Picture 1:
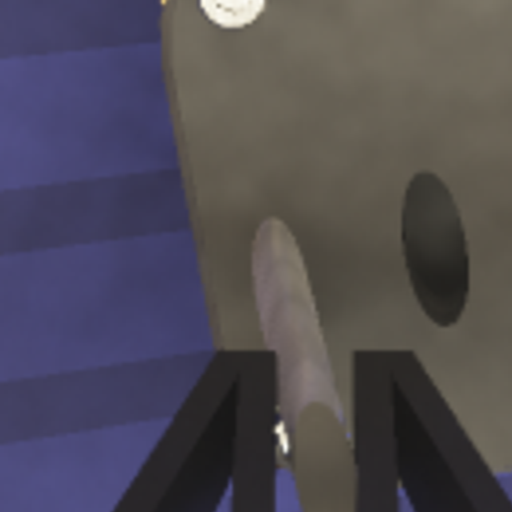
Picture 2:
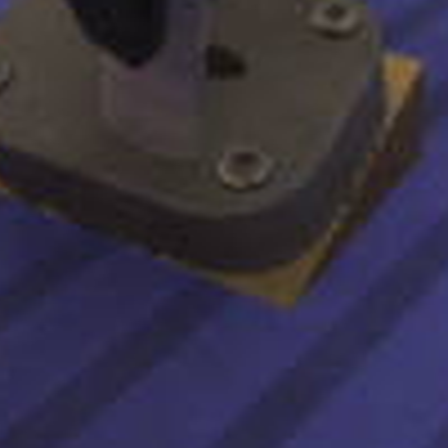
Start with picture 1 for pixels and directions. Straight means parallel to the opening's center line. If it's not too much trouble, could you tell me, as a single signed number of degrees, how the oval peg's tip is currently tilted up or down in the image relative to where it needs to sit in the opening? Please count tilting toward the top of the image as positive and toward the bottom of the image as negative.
+10°
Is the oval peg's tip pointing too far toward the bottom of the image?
No
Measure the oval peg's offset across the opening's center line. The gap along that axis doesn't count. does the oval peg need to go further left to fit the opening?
no
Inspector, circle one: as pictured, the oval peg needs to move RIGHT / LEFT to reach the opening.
Right
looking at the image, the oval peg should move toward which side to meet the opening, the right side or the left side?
the right side
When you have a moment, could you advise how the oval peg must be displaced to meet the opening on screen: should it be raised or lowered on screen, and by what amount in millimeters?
Raised, 2.3 mm
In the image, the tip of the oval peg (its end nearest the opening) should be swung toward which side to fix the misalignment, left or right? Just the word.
right
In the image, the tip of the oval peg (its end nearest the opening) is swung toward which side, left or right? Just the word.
left
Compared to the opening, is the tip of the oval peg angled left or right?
Left.
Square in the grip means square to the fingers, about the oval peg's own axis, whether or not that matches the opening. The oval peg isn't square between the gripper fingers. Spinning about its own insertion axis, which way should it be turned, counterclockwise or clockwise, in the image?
clockwise
